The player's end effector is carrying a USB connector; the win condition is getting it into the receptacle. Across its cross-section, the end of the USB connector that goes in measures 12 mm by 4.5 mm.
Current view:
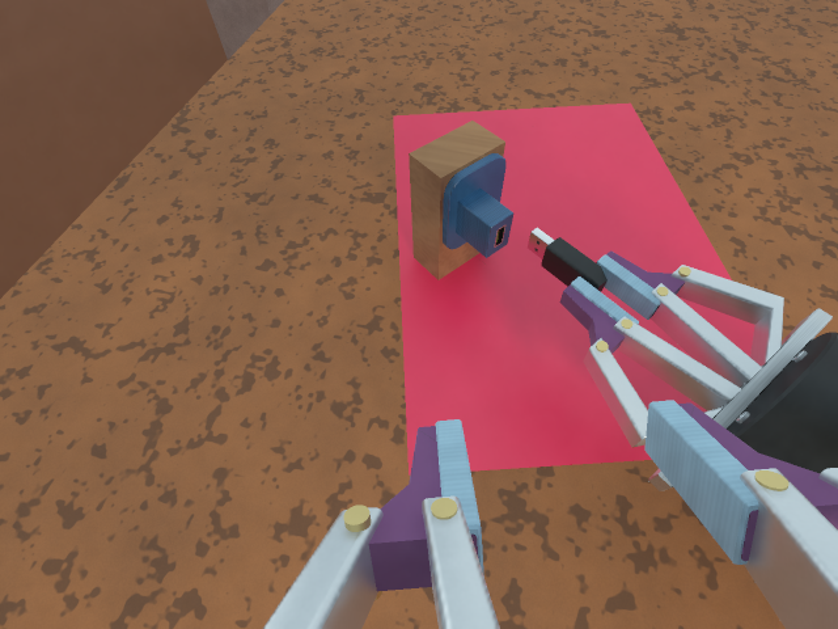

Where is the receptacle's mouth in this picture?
[499, 236]

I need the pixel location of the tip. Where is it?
[531, 237]

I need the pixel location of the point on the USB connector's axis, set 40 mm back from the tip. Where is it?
[596, 286]

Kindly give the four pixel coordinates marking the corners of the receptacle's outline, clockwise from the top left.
[498, 230], [504, 225], [501, 242], [495, 246]

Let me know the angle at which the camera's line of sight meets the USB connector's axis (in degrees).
68°

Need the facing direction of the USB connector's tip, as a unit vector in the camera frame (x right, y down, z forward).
[-0.63, -0.64, 0.45]

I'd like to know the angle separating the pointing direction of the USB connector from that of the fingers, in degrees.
0°

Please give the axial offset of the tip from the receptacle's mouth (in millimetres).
19 mm

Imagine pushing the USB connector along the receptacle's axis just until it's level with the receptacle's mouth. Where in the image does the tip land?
[504, 217]

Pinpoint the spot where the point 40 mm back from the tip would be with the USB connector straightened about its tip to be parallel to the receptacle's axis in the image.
[595, 286]

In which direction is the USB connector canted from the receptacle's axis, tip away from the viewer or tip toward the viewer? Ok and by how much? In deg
0°

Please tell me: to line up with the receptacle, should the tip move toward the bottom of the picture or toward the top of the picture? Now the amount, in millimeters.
Down, 9 mm

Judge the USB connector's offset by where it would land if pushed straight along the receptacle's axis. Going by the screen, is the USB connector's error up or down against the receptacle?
The error is up on the screen.

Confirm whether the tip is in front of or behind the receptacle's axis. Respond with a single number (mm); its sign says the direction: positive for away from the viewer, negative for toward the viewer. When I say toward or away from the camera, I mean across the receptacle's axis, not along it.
-9
